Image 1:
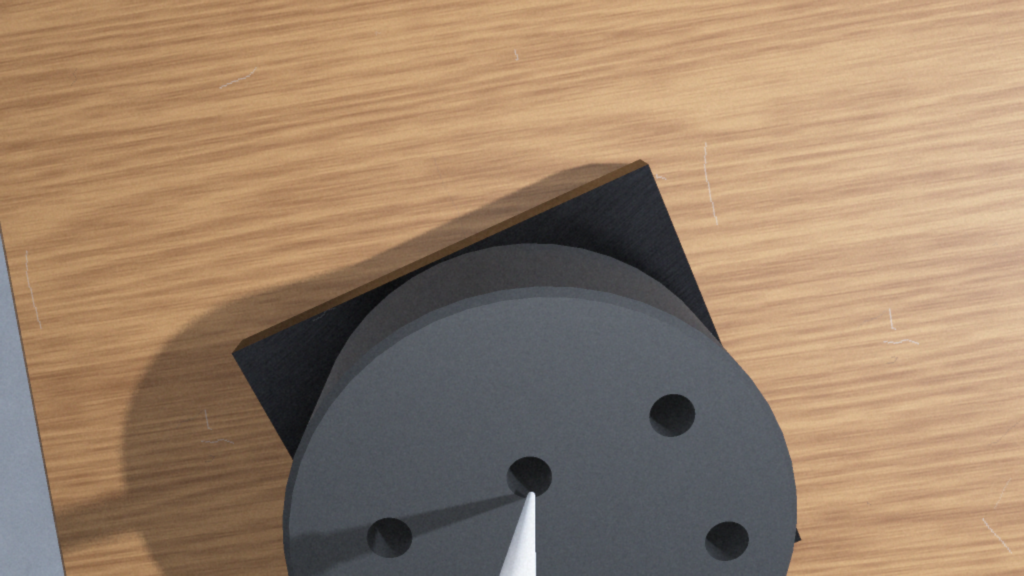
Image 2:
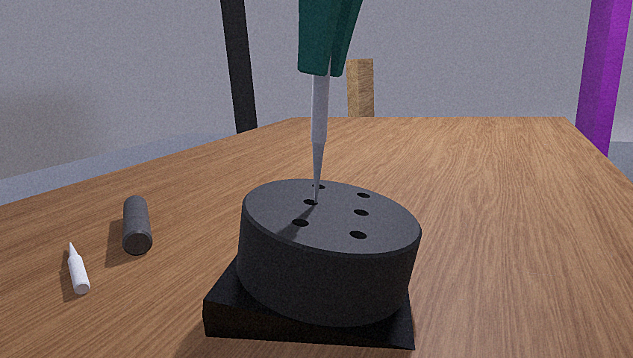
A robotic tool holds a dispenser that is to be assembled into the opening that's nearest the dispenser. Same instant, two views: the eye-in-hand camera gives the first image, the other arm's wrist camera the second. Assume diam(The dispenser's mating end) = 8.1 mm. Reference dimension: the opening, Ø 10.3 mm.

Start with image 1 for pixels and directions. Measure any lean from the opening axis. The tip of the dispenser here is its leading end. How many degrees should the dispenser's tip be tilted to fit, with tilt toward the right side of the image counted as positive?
-8°

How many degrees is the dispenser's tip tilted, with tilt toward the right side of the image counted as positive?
8°

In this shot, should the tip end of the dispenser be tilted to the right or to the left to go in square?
It should be tilted to the left.

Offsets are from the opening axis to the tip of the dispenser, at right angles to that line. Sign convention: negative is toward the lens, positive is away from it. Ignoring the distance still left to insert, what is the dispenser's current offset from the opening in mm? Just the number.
4

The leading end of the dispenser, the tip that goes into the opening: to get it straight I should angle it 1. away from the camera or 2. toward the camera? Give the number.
2

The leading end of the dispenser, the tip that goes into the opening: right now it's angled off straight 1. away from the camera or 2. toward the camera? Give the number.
1
